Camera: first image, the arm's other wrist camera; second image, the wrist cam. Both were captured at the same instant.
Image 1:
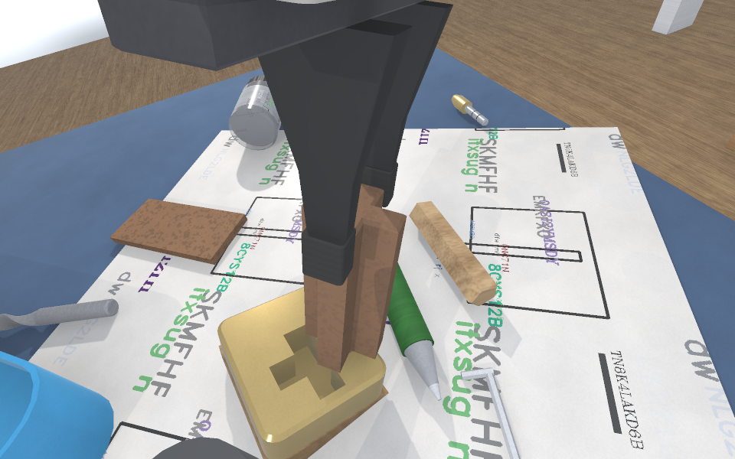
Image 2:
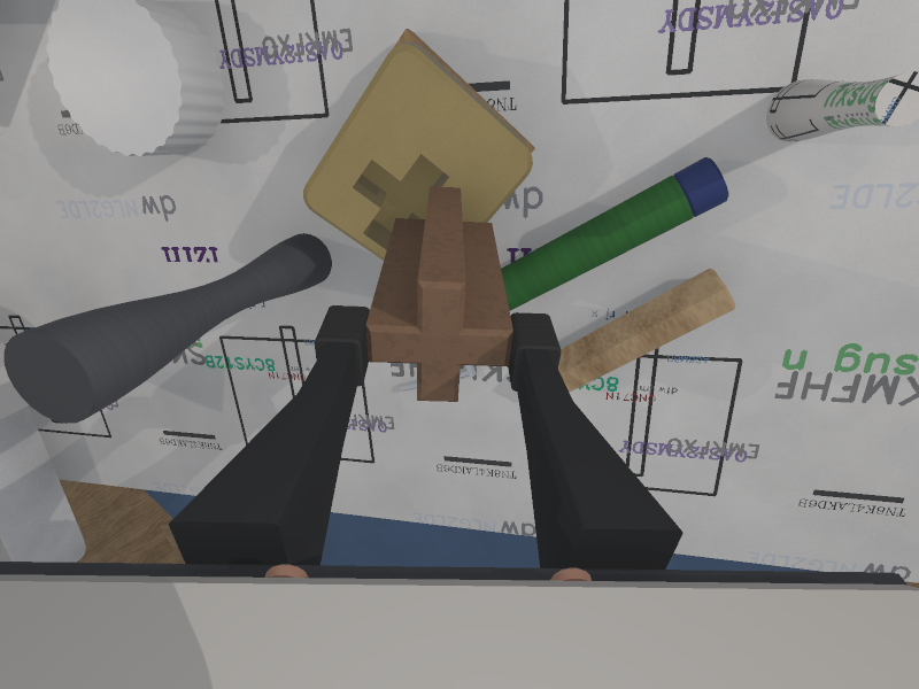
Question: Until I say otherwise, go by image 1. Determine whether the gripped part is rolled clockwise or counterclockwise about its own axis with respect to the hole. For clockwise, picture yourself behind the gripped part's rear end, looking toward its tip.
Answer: Counterclockwise
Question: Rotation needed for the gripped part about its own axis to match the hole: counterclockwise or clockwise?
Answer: Clockwise
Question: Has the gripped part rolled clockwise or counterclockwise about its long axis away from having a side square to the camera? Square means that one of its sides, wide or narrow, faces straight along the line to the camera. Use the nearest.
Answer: Clockwise
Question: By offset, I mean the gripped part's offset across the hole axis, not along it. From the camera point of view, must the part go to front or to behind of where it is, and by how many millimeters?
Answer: To front, 9.8 mm
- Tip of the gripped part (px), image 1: (343, 338)
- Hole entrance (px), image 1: (312, 358)
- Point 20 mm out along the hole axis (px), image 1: (312, 332)
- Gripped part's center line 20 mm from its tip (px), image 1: (346, 311)
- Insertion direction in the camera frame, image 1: [-0.09, 0.78, 0.62]
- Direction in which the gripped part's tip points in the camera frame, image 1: [-0.09, 0.78, 0.62]
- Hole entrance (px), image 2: (404, 205)
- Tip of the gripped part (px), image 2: (443, 233)
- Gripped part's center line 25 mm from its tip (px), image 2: (442, 261)
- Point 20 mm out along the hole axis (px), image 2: (400, 225)
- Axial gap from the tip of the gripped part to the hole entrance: 1.5 mm
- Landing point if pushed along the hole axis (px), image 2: (443, 231)
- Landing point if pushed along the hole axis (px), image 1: (343, 340)
